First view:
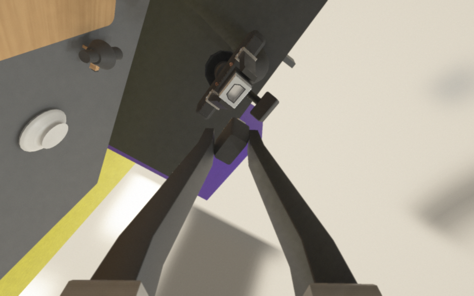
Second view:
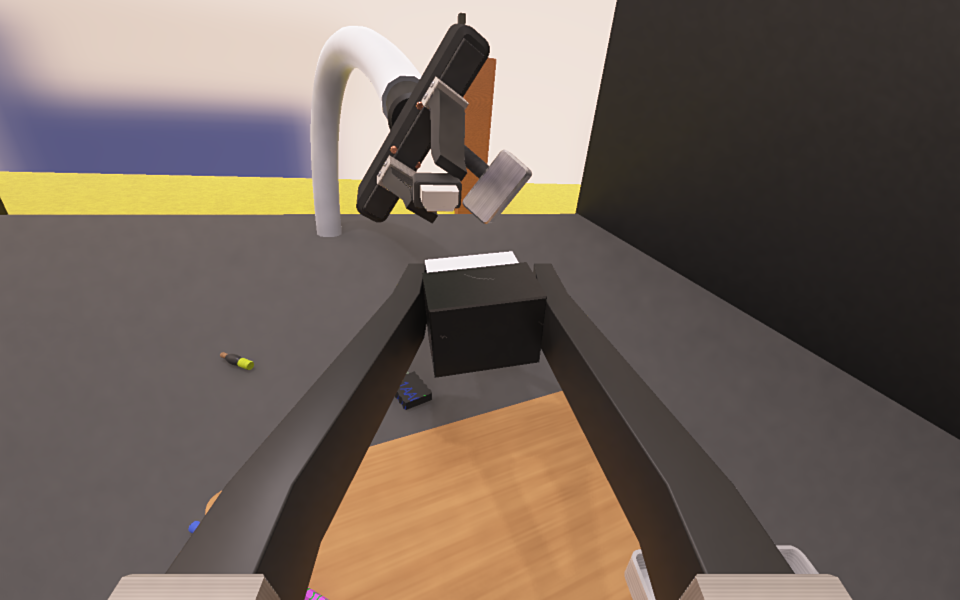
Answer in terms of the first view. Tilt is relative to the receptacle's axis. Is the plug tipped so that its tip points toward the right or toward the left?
Its tip points toward the right.

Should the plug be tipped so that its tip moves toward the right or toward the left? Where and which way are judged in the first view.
Its tip should move toward the left.

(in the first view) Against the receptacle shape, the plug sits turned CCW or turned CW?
CCW

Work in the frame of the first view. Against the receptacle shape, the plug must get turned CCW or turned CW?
CW

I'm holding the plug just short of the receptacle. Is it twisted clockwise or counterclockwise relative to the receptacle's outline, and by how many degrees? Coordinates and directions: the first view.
Counterclockwise, 5 degrees.
